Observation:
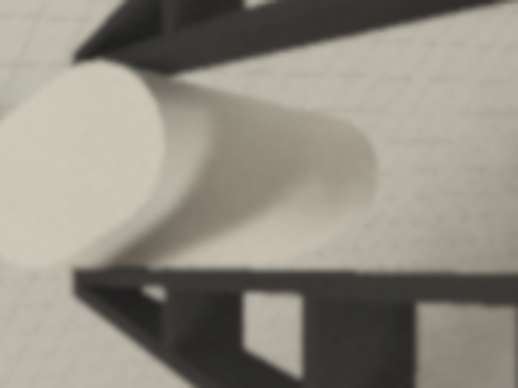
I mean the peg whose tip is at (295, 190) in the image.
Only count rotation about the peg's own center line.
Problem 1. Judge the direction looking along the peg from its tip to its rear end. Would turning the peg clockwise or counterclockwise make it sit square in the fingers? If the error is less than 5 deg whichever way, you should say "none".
counterclockwise
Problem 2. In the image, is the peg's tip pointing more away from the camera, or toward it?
away
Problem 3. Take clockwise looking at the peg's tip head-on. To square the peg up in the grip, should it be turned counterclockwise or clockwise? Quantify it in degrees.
28 deg counterclockwise
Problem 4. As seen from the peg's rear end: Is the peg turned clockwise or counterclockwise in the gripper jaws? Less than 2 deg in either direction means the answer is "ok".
counterclockwise
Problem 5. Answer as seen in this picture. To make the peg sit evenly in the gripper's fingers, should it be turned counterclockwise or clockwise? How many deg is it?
28 deg clockwise
